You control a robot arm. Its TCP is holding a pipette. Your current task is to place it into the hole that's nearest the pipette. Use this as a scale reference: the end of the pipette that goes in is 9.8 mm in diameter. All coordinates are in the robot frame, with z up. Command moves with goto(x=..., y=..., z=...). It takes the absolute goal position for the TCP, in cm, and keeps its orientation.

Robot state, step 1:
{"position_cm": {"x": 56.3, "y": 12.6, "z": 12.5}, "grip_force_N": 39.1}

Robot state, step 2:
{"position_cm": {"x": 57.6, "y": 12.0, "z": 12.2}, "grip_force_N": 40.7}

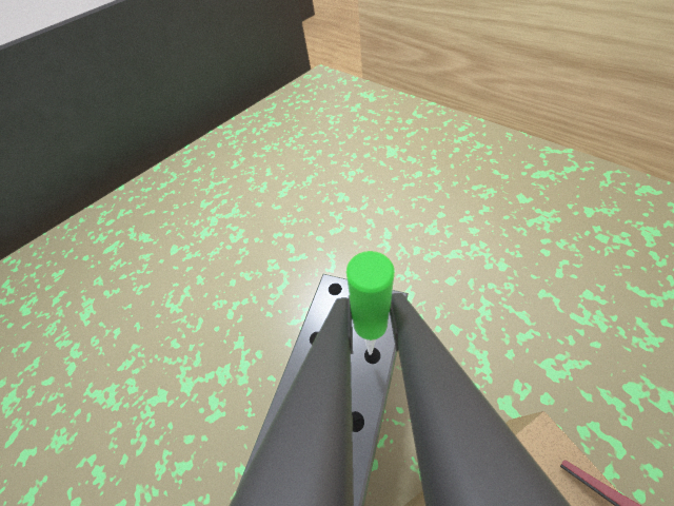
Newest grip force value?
40.7 N
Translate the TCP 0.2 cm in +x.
goto(x=57.8, y=12.0, z=12.2)
